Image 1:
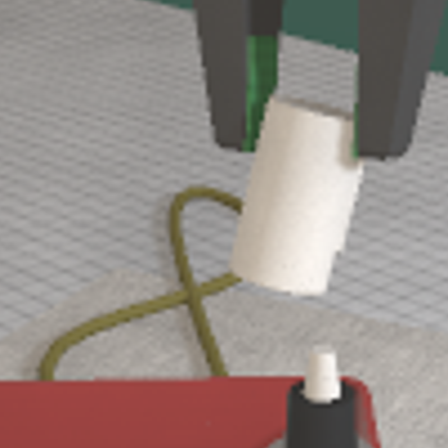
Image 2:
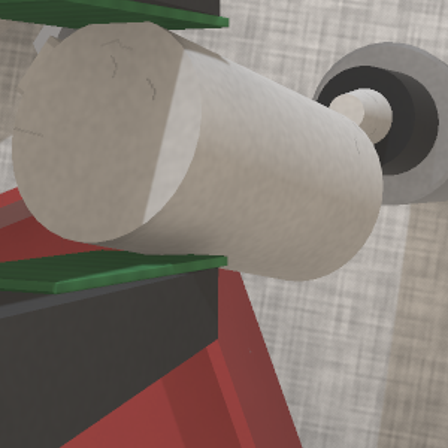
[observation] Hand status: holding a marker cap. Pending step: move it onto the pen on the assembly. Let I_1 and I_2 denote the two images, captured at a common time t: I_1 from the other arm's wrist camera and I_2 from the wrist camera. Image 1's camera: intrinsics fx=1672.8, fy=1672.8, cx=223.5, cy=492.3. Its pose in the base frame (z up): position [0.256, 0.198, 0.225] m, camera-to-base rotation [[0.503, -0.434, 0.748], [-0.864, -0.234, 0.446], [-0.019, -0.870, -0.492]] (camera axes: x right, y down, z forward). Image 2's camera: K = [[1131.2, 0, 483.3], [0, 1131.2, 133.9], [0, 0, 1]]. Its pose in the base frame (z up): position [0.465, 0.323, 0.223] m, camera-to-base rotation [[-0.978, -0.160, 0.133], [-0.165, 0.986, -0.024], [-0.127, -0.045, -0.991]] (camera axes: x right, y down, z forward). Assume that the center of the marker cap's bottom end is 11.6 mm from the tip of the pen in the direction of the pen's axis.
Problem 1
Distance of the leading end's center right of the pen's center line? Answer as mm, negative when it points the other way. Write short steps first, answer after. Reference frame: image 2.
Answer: Leading end at x=305, y=193, pen at x=346, y=112
Gap along the axis ≈ 11.6 mm
Pushed straight on, it lands at x=335, y=193
Its miss has a component of 10.5 px left
Scale that way ≈ 8.85 px/mm
Offset = 10.5 / 8.85 = 1.2 mm
So: -1.2
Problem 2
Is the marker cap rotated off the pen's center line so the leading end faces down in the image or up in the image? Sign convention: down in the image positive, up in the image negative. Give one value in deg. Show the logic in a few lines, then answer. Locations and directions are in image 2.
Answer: Leading end at x=305, y=193
30 mm back along its center line: x=106, y=128
If it were straight, that would be at x=190, y=196
The difference has a component of 68.7 px up in the image
At about 13.37 px/mm, that's 68.7 / 13.37 = 5.1 mm
Its tail end leans asin(5.1 / 30) = 10° that way, so its leading end points down in the image
So: 10
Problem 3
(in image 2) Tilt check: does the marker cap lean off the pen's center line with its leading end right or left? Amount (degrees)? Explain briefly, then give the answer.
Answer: Leading end at x=305, y=193
30 mm back along its center line: x=106, y=128
If it were straight, that would be at x=190, y=196
The difference has a component of 91.5 px left
At about 12.75 px/mm, that's 91.5 / 12.75 = 7.2 mm
Its tail end leans asin(7.2 / 30) = 14° that way, so its leading end points right
So: 14° right
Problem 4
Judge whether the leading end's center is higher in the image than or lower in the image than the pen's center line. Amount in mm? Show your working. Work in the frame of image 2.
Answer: Leading end at x=305, y=193, pen at x=346, y=112
Gap along the axis ≈ 11.6 mm
Pushed straight on, it lands at x=335, y=193
Its miss has a component of 80.7 px down in the image
Scale that way ≈ 9.07 px/mm
Offset = 80.7 / 9.07 = 8.9 mm
So: 8.9 mm lower
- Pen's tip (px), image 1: x=322, y=349
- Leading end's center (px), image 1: x=276, y=280
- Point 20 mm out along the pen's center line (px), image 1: x=323, y=242
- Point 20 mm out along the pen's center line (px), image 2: x=292, y=98
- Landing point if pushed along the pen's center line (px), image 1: x=276, y=340
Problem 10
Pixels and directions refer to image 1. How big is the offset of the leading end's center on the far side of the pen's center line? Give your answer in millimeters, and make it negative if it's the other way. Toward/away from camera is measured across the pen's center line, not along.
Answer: 3.9
